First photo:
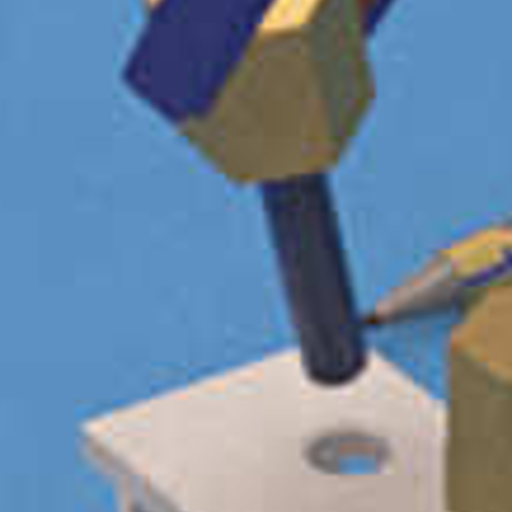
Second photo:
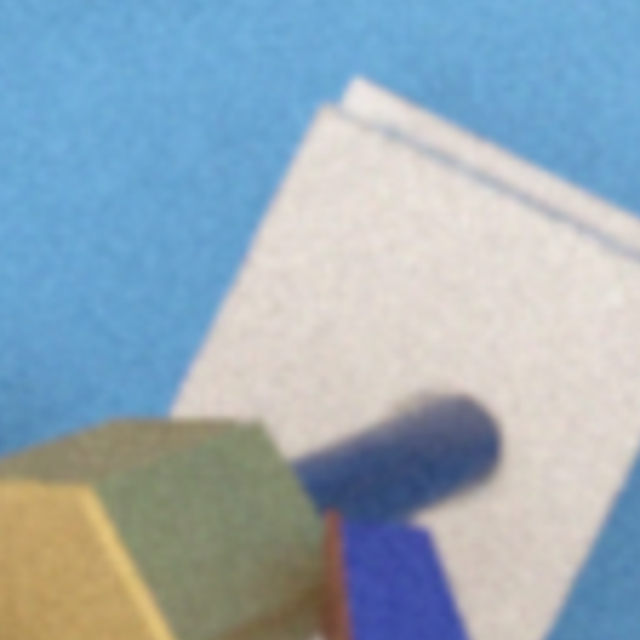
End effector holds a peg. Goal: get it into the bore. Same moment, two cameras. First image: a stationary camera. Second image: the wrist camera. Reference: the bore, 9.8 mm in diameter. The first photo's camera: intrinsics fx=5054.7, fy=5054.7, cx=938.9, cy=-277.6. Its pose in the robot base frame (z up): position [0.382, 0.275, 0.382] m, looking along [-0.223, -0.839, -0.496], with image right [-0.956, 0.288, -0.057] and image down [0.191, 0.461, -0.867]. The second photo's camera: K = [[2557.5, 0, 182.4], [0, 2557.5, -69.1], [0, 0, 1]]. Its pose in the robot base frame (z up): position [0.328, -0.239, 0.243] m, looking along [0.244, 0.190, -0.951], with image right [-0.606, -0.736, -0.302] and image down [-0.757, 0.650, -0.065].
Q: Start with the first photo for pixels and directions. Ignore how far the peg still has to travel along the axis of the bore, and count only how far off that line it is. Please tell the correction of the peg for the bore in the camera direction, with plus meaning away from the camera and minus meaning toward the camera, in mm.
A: -3 mm
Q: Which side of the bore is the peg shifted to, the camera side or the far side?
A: The far side, 3 mm.
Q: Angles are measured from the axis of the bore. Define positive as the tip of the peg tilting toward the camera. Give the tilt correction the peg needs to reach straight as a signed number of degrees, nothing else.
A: 18
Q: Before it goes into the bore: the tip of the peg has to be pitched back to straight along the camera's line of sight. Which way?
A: Toward the lens
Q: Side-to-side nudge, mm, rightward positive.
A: 2 mm
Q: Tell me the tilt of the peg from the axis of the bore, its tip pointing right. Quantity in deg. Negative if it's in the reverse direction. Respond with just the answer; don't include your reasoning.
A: +9
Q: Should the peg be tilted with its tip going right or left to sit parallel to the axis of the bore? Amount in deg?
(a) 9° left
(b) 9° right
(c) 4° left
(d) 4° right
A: a
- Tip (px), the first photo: (335, 361)
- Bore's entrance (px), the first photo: (349, 447)
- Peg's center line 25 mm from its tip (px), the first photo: (301, 214)
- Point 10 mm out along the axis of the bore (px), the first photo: (349, 372)
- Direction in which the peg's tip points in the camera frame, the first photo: [0.07, 0.73, 0.68]
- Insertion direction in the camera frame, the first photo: [-0.06, 0.91, 0.41]
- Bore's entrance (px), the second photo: (440, 454)
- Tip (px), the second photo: (458, 441)
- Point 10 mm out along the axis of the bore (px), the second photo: (431, 479)
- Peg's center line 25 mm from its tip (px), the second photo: (314, 508)
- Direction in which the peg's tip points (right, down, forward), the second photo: [0.50, -0.02, 0.86]
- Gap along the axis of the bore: 9 mm
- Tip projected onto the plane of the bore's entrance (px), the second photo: (465, 419)
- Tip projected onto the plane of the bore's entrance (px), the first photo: (335, 432)
